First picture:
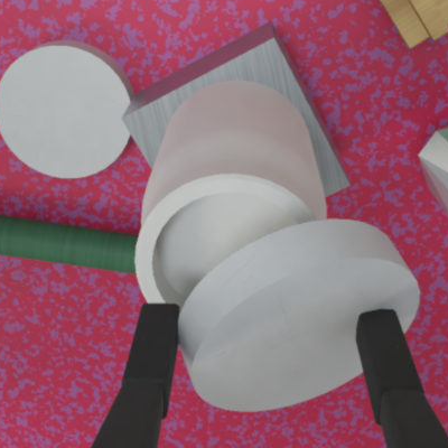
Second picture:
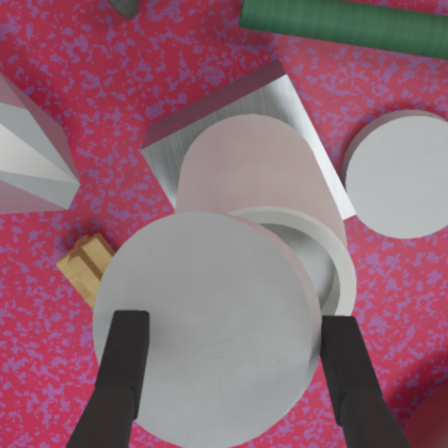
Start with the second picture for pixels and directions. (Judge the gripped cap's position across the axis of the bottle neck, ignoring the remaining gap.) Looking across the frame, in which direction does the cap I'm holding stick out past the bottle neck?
To the left.

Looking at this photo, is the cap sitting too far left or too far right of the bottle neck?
It's sitting too far left.

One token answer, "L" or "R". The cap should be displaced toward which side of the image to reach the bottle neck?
R

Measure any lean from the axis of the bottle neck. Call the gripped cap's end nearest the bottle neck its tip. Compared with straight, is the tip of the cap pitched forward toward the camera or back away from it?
The tip is pitched back away from the camera.

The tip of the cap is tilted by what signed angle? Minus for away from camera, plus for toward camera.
-25°

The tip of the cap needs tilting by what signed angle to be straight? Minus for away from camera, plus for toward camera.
+25°

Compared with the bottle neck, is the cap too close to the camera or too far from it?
Too close

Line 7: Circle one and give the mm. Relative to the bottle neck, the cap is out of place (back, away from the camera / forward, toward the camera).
Forward, toward the camera, 1 mm

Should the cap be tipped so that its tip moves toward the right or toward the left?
Its tip should move toward the left.

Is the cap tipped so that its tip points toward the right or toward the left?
Its tip points toward the right.

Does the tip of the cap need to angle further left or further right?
Further left
